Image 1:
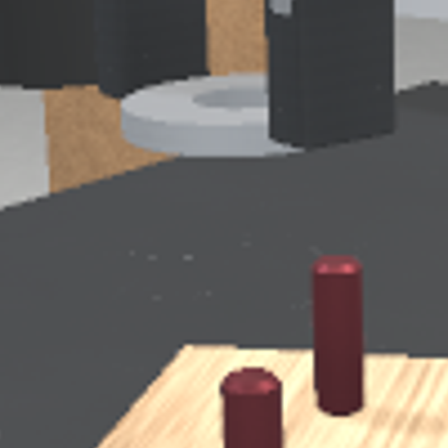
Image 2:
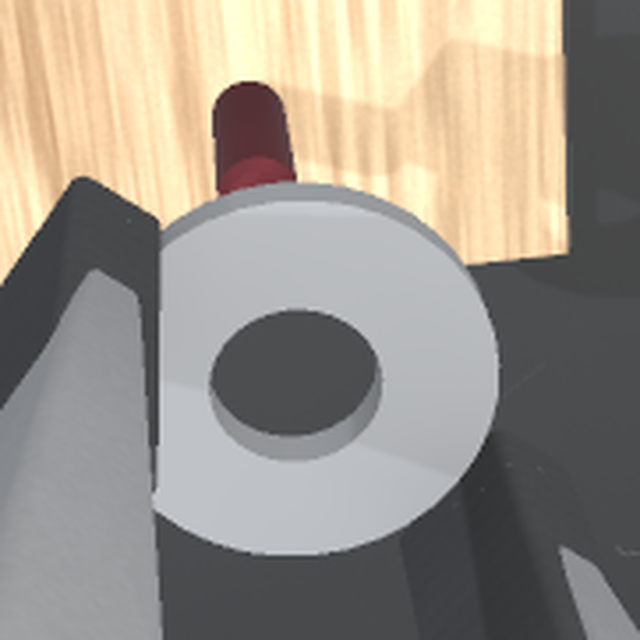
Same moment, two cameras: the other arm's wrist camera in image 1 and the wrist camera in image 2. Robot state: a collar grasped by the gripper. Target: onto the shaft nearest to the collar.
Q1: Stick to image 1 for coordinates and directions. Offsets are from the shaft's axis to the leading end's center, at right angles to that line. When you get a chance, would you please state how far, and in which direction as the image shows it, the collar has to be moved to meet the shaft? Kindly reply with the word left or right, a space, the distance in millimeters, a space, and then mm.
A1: left 1.0 mm
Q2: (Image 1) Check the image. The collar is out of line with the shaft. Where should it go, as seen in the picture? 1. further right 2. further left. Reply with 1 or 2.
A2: 2
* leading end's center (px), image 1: (246, 128)
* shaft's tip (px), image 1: (250, 375)
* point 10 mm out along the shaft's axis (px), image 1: (247, 310)
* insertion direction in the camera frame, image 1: [0.06, 0.96, 0.26]
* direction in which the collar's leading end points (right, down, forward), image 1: [0.06, 0.96, 0.26]
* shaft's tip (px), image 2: (258, 200)
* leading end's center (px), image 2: (292, 363)
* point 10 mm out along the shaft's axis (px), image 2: (263, 237)
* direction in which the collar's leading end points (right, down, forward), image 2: [0.03, -0.44, 0.90]
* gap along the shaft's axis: 37.2 mm
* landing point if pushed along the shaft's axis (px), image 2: (270, 202)
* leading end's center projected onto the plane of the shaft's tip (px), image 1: (257, 376)
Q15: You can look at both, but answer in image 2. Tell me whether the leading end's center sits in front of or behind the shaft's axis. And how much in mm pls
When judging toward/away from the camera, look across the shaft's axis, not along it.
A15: behind, 0.5 mm
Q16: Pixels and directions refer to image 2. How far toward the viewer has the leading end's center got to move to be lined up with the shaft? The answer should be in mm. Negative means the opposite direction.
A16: 0.5
